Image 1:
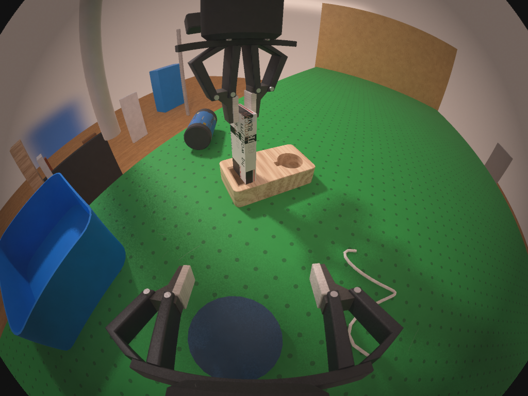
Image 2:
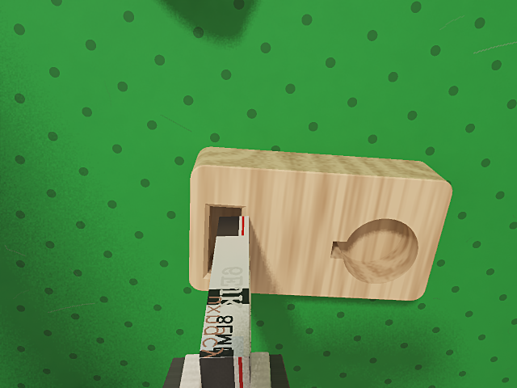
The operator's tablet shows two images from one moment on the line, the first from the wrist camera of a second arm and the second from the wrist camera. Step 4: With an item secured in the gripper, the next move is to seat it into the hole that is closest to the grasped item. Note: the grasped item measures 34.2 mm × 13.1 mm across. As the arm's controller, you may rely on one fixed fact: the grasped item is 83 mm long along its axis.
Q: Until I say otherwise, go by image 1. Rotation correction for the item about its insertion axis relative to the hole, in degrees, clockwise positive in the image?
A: +5
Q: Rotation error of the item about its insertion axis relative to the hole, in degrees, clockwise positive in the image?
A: -5
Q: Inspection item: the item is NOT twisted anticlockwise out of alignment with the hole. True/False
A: False
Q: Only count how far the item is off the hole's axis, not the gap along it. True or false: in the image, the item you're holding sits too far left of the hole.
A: False
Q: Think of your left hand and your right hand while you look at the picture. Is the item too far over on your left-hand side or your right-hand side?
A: It's too far over on the right-hand side.
